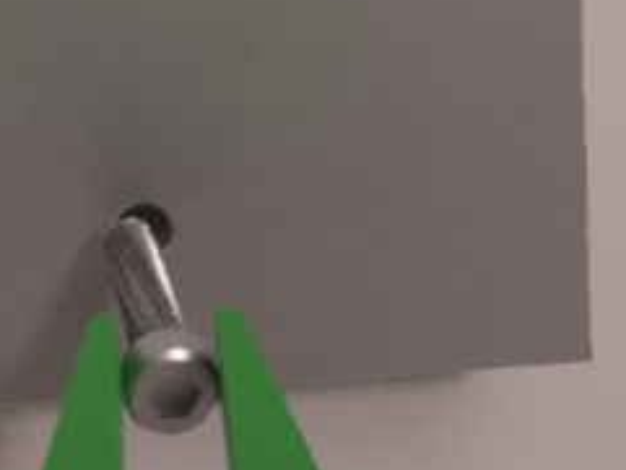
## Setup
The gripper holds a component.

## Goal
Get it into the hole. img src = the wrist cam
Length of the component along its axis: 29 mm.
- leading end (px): (129, 241)
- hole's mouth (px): (144, 232)
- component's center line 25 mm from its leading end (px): (166, 370)
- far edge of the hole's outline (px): (145, 259)
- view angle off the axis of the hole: 24°
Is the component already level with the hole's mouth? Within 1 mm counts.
no
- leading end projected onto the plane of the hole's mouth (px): (129, 222)
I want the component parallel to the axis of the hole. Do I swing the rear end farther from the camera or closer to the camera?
closer
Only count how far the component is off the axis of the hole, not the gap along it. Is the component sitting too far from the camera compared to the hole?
No
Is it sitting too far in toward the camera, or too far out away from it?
Too far in toward the camera
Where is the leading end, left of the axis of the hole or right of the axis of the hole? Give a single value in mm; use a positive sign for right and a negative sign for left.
-1.7
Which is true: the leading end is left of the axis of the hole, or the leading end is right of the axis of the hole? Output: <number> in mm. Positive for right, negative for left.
-1.7
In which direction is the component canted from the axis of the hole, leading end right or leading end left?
left
